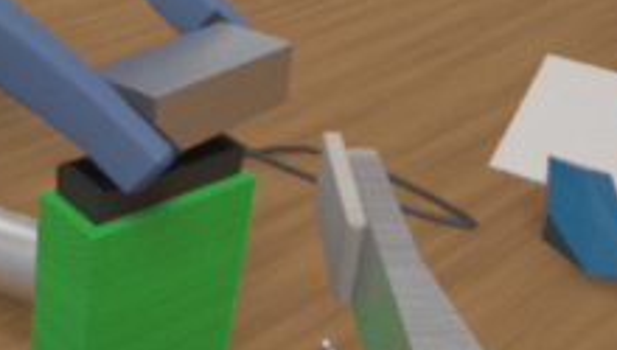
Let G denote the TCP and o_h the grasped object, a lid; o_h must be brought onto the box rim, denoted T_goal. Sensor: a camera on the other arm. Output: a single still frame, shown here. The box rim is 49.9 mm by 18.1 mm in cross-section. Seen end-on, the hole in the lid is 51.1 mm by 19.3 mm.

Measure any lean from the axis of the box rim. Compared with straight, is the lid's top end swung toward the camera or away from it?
The top end is swung away from the camera.
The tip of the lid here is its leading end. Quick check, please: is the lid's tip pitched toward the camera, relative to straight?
Yes
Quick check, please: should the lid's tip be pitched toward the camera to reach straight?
No
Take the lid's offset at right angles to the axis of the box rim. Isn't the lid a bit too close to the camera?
No
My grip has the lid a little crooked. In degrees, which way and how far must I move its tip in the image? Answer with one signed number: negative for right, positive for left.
3°
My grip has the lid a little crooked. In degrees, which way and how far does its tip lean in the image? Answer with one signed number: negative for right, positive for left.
-3°
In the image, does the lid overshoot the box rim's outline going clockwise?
No.
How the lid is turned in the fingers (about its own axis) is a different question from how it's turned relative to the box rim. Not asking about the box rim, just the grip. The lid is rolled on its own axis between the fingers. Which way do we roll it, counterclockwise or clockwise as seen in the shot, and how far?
Counterclockwise, 17°
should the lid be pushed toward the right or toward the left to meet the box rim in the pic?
toward the left
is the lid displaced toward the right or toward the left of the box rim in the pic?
toward the right
